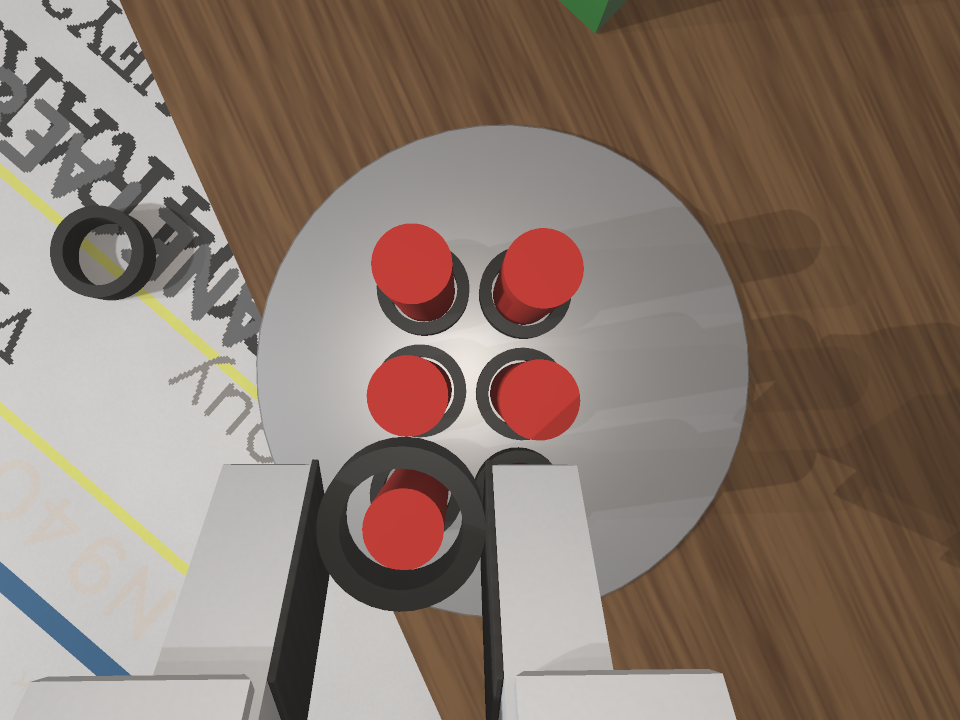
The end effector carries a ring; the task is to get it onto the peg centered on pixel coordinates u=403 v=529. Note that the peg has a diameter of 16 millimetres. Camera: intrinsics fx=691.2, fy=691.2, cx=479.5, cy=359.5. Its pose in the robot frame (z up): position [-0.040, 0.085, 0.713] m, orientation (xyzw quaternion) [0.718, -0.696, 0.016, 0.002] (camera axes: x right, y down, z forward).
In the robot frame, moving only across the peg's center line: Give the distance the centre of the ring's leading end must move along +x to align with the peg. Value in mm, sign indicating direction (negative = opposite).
-9.5

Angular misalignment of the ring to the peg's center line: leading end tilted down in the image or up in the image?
up

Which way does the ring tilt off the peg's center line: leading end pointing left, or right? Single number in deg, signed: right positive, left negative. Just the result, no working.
-1

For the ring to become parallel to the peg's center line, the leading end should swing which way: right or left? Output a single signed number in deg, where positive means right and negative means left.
+1

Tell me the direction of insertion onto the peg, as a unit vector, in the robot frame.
[0.00, 0.00, -1.00]

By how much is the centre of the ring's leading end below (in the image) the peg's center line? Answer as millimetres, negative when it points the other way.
-9.4

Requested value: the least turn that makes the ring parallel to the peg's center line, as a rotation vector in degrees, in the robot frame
[-1, 5, 0]

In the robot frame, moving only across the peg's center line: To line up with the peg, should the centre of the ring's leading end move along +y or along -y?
+y

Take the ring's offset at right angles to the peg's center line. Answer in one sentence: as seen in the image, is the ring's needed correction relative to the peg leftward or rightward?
Its needed correction is leftward.

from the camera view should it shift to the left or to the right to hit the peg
to the left
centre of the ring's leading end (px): (404, 513)
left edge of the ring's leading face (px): (325, 514)
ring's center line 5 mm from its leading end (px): (402, 524)
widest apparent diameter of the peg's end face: 82 px
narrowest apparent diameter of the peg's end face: 81 px
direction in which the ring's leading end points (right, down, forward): [-0.05, -0.08, 1.00]

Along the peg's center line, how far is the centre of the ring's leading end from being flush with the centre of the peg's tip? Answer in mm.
Unclear from nearly end-on: roughly 28 to 43 mm. A look from the side would help.
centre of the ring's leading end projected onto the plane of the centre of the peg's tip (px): (418, 480)
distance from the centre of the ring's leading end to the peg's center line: 9.9 mm
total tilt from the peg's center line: 6°
